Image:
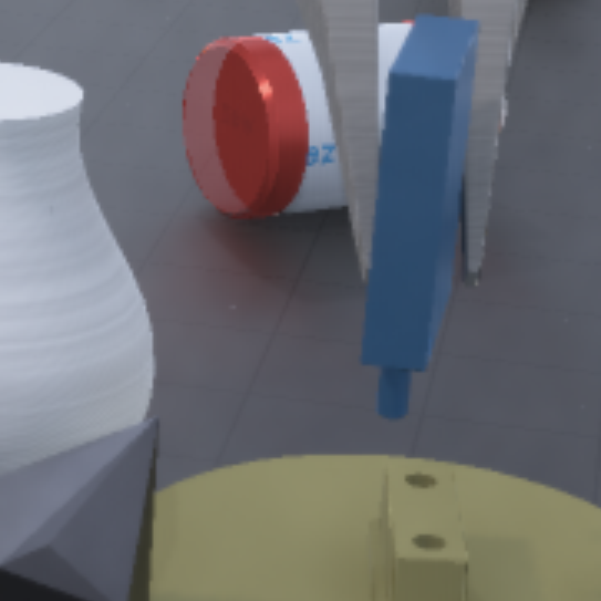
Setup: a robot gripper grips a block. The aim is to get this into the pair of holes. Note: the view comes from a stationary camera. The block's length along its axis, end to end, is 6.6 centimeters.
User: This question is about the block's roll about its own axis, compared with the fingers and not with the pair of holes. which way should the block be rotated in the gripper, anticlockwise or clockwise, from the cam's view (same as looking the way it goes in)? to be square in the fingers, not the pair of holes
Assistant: anticlockwise

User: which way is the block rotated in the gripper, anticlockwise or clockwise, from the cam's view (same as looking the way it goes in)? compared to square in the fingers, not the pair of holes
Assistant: clockwise

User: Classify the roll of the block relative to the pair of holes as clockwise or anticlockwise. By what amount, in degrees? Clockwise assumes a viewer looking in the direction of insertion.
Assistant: clockwise, 10°

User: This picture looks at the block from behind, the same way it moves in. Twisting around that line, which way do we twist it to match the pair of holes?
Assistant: Counterclockwise.

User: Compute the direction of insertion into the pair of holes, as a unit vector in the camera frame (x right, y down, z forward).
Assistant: [-0.06, 0.91, 0.41]

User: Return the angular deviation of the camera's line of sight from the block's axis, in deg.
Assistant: 68°

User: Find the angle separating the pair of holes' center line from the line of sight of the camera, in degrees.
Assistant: 66°

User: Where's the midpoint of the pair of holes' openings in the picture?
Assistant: (425, 510)

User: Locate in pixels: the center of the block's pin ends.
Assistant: (400, 387)

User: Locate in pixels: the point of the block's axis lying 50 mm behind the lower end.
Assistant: (427, 129)

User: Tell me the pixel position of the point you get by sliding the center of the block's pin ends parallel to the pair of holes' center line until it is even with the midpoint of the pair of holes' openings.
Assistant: (388, 511)
